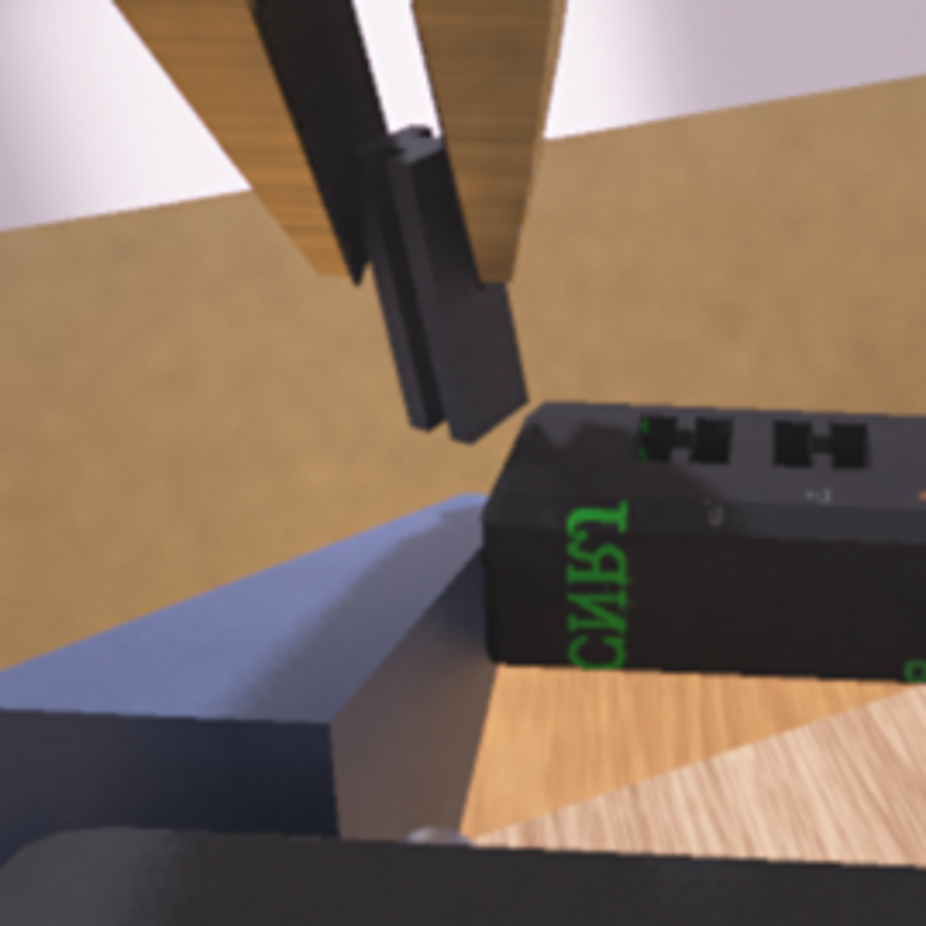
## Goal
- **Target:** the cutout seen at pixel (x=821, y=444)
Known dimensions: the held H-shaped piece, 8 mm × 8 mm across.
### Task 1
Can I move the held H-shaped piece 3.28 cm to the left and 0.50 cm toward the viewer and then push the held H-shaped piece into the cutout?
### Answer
Not yet. That move goes the wrong way. Tilt the held H-shaped piece's tail end 8° to the right and 5° away from the viewer, pivoting on its tip. Roll it 30° anticlockwise, as seen from its tail end. Move the held H-shaped piece 3.28 cm to the right and 0.50 cm toward the viewer. Then push it straight in.
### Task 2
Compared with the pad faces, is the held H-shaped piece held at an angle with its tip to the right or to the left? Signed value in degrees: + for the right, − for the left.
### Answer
7
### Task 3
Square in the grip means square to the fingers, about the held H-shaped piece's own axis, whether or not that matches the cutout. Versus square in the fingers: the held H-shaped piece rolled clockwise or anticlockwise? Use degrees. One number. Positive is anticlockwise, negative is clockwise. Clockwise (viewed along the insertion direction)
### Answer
-30
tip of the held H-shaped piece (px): (470, 414)
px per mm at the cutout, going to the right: 10.6
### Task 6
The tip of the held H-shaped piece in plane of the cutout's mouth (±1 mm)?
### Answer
yes
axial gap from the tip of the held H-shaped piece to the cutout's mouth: 0.10 cm
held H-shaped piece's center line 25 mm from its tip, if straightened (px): (459, 158)
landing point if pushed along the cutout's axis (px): (470, 424)
